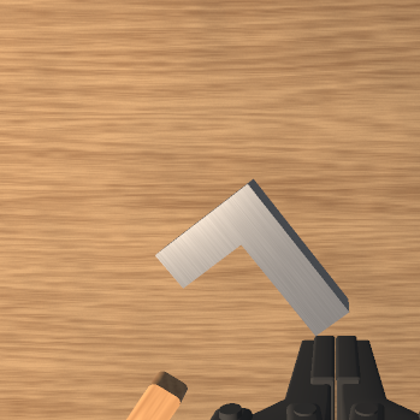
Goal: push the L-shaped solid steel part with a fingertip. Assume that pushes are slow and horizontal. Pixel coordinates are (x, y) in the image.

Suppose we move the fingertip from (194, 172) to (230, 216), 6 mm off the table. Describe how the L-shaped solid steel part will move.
It slides along with almost no turn.
